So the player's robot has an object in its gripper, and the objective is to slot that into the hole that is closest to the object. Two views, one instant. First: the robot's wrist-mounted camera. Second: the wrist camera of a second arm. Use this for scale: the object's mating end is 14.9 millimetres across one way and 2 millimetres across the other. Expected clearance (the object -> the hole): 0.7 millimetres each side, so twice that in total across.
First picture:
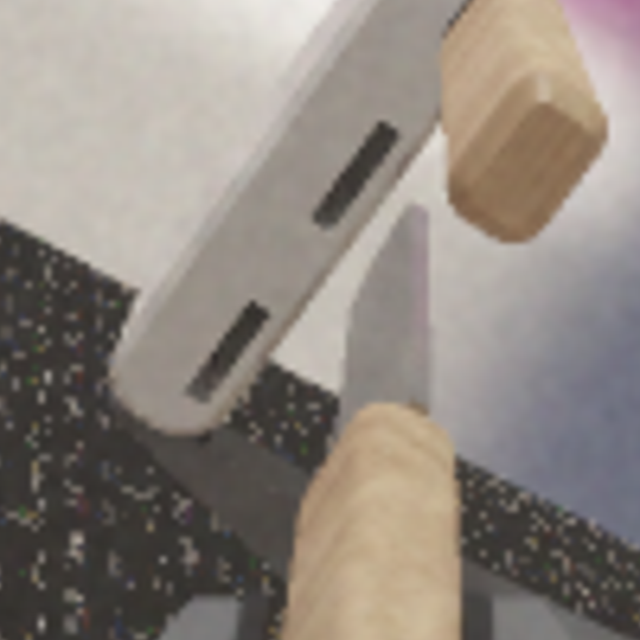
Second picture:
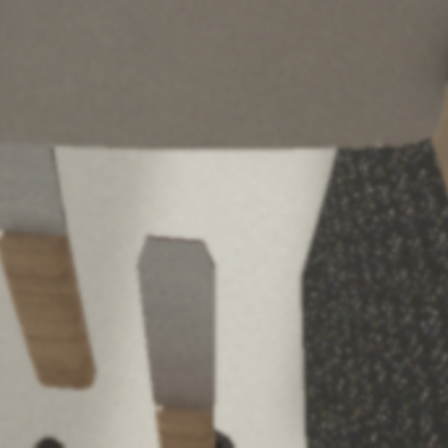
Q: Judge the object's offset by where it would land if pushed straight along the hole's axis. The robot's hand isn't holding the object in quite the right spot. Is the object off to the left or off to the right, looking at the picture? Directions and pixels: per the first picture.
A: It's off to the right.
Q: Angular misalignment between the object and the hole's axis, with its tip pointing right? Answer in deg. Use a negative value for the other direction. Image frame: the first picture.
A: 0
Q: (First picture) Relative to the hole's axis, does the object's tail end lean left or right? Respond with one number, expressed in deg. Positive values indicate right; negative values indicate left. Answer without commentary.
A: 0
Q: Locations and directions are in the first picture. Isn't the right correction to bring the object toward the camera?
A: Yes
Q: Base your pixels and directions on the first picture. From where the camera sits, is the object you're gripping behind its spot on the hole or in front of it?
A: Behind
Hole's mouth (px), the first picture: x=355, y=176
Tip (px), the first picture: x=389, y=239
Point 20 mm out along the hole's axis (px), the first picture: x=349, y=220
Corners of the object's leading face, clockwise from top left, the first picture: x=408, y=200, x=415, y=204, x=371, y=278, x=364, y=274
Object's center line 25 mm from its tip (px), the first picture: x=386, y=309
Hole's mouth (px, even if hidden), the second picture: x=179, y=136
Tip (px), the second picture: x=174, y=238
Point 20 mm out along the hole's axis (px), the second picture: x=182, y=212
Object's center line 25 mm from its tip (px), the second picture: x=178, y=312
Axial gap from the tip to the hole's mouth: 22.0 mm
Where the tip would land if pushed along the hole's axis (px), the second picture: x=170, y=156
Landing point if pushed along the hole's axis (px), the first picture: x=392, y=190
